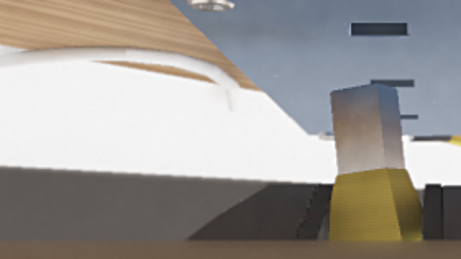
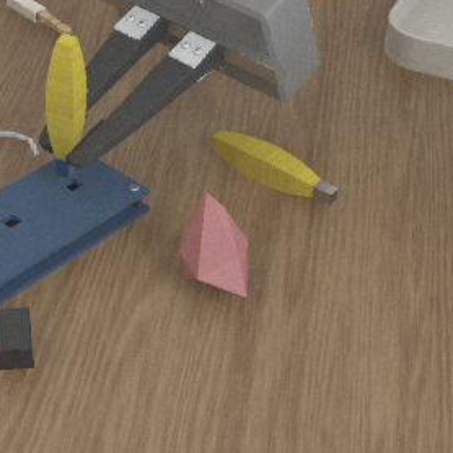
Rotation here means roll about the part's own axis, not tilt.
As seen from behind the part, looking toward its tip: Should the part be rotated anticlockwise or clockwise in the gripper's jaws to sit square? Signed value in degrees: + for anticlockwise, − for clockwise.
-21

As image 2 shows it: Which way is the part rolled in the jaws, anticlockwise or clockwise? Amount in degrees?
anticlockwise, 21°

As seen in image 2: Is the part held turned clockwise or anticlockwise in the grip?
anticlockwise

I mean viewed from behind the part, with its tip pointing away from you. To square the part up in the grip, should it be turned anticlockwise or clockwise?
clockwise
